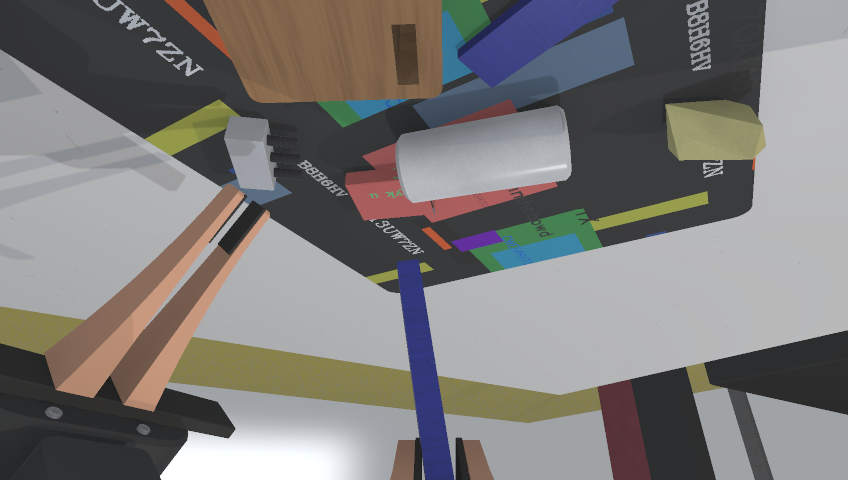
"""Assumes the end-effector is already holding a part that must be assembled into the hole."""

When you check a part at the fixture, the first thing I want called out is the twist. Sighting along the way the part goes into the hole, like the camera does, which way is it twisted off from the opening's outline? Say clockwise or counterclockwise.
clockwise
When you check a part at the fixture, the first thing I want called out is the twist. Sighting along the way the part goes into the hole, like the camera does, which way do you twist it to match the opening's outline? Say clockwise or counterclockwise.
counterclockwise
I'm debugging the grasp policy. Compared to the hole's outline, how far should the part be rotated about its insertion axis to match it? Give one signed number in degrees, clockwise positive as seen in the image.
-2°
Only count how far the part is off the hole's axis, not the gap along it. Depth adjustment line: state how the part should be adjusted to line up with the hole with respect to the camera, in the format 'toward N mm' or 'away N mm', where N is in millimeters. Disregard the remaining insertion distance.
away 1.9 mm
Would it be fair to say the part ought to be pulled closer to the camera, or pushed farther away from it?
pushed
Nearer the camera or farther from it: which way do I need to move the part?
Farther from it.
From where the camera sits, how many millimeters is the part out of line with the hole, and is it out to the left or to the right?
2.1 mm, to the right
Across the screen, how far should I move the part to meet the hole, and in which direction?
2.1 mm to the left
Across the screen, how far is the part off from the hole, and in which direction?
2.1 mm to the right
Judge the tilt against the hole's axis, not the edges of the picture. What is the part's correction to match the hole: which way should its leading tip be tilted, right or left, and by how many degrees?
Right, 9 degrees
